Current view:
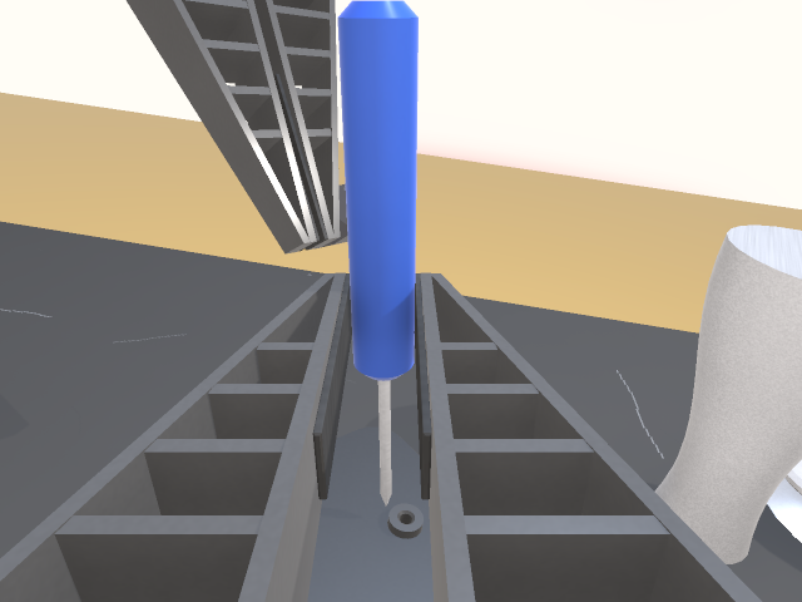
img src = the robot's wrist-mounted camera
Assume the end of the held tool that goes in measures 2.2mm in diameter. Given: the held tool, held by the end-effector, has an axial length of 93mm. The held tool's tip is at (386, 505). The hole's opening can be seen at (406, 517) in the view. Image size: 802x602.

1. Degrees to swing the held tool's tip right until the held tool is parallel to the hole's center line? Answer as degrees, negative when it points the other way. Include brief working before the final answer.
Tip at (386, 505)
50 mm back along its center line: (382, 289)
If it were straight, that would be at (417, 291)
The difference has a component of 34.4 px left
At about 5.97 px/mm, that's 34.4 / 5.97 = 5.8 mm
Its rear end leans asin(5.8 / 50) = 7° that way, so its tip points right
Answer: -7
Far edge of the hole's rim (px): (406, 512)
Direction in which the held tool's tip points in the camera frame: [0.00, 0.89, 0.46]
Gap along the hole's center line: 2.5 mm
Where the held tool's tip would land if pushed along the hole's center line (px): (385, 513)
